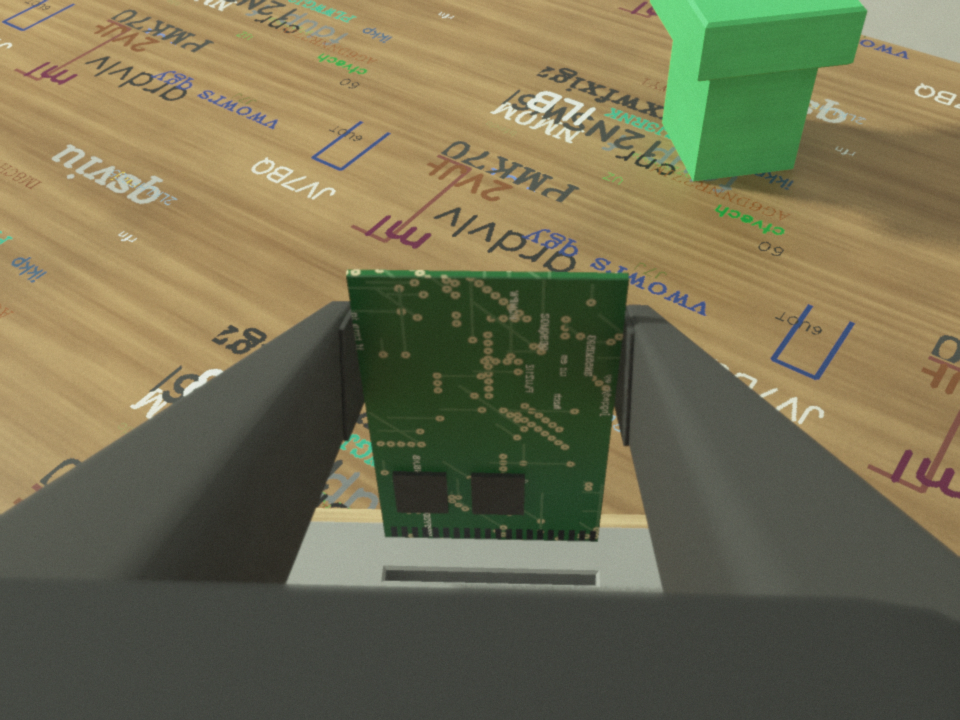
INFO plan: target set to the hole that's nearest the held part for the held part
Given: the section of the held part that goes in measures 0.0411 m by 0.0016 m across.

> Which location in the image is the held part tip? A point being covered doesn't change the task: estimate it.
(491, 536)
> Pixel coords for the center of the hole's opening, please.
(490, 576)
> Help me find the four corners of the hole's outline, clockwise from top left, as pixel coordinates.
(385, 568), (596, 572), (596, 584), (384, 579)
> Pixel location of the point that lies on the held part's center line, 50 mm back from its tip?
(488, 359)
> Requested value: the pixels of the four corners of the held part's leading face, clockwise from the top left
(386, 530), (596, 535), (596, 542), (385, 537)
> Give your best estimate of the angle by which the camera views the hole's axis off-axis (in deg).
32 degrees
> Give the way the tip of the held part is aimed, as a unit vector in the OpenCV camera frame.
[0.02, 0.69, 0.73]
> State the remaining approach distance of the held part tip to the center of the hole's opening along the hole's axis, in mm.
10.0 mm
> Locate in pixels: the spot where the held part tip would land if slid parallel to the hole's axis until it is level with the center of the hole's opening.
(491, 564)
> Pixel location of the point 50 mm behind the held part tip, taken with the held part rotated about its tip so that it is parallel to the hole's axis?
(488, 359)
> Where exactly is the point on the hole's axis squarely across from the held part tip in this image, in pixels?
(490, 548)
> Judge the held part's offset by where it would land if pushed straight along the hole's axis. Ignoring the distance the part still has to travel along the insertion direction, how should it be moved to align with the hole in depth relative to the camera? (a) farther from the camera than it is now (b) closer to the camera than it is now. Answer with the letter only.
b
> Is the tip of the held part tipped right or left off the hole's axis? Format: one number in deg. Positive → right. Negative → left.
0
